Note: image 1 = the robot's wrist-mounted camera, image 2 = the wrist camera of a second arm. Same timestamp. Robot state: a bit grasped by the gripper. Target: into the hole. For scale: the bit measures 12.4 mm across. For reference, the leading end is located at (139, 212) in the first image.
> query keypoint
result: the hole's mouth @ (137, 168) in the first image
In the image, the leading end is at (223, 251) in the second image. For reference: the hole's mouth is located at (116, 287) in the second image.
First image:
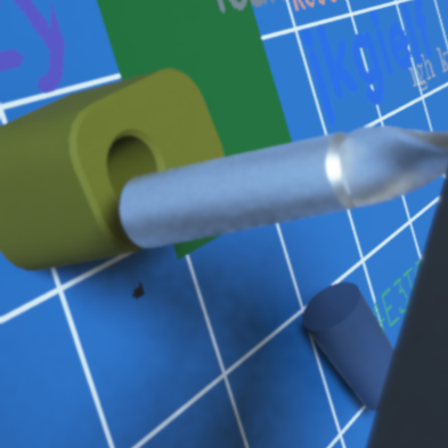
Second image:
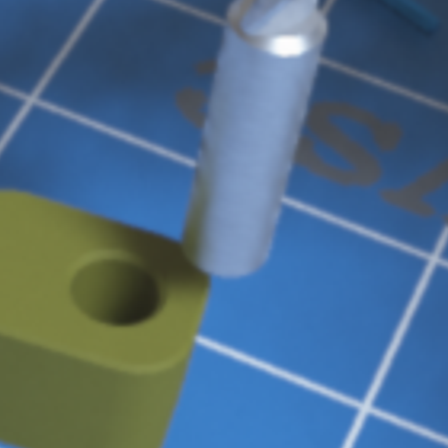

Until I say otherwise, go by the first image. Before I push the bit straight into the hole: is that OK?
No. Swing the bit's rear end 2 degrees toward the viewer, pivoting on its leading end. Shift the bit 8 mm toward the top of the picture and 11 mm away from the viewer. Then guide it straight in.
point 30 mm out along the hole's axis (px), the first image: (275, 137)
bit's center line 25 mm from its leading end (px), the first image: (267, 186)
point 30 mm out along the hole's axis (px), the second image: (153, 129)
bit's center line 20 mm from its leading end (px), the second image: (248, 141)
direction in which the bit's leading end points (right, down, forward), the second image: [-0.07, 0.59, 0.81]
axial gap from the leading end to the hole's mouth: 8 mm
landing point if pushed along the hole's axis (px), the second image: (210, 293)
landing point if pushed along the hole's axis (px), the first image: (100, 221)
